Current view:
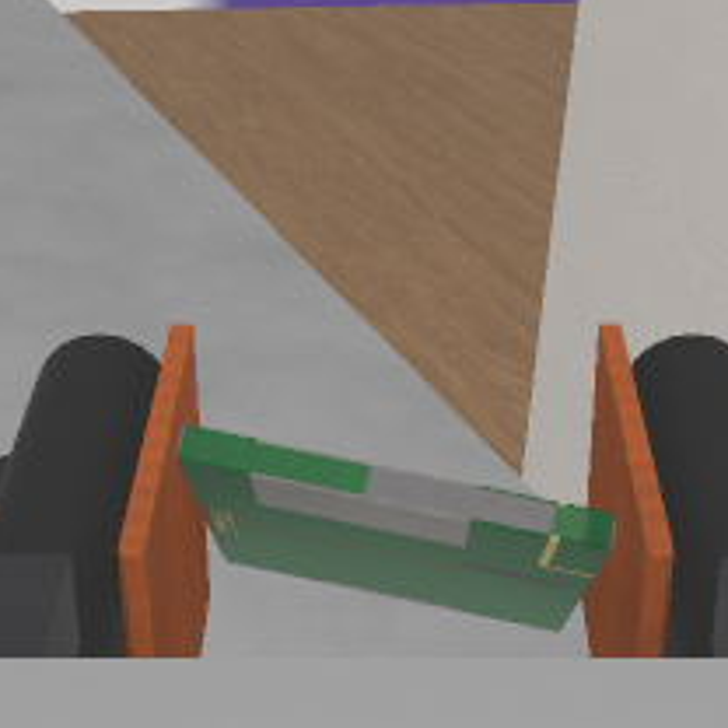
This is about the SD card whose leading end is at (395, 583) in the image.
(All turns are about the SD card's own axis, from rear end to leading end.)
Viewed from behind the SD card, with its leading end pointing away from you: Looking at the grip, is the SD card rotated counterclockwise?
no
